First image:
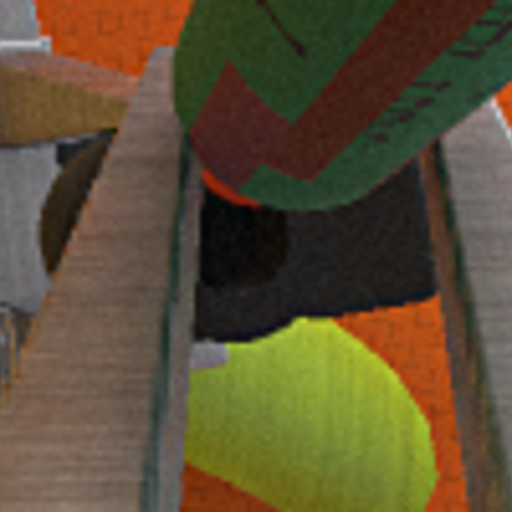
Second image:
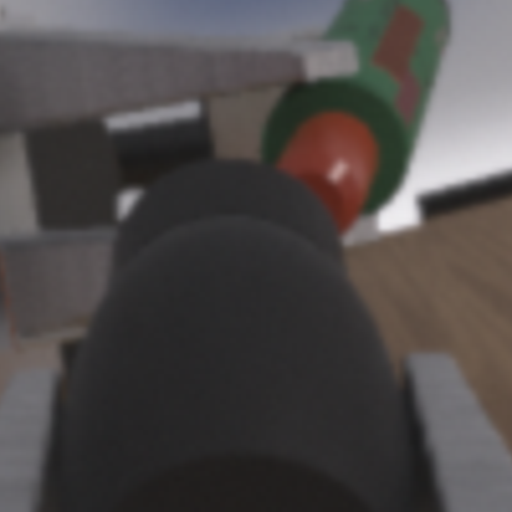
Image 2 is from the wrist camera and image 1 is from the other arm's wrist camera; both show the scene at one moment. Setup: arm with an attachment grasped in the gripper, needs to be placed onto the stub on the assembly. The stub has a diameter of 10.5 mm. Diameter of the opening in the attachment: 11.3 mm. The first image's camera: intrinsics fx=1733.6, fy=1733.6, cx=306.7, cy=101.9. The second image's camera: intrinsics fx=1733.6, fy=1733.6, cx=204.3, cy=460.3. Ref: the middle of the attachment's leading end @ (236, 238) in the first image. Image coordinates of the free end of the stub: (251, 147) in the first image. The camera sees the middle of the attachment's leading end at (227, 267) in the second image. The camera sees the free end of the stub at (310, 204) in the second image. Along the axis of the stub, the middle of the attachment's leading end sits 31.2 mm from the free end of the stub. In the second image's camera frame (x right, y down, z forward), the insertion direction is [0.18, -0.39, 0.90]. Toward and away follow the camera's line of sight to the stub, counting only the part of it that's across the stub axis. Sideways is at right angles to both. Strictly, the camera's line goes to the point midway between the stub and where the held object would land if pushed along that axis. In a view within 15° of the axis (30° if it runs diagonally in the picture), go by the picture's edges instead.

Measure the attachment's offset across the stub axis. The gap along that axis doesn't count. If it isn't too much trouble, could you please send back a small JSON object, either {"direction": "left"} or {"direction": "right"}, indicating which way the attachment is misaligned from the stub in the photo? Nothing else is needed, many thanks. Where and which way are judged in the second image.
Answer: {"direction": "left"}
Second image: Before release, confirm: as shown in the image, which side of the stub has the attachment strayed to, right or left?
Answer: Left
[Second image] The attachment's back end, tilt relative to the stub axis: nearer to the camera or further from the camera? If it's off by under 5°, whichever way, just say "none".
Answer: none
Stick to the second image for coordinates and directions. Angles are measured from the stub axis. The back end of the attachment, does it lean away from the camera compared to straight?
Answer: Yes
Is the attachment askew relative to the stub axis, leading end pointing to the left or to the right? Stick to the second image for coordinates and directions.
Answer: left
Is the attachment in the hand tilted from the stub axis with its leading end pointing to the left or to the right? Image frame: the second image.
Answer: left
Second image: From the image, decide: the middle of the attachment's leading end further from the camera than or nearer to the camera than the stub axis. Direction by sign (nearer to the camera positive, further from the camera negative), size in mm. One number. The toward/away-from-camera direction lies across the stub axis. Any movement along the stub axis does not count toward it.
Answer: 0
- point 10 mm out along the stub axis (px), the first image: (235, 168)
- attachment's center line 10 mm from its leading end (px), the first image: (209, 236)
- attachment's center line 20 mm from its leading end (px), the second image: (231, 369)
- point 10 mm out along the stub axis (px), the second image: (298, 229)
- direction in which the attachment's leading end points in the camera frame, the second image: [-0.01, -0.51, 0.86]
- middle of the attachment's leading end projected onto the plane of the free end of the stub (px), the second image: (275, 182)
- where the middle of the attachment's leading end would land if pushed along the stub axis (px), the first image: (286, 186)
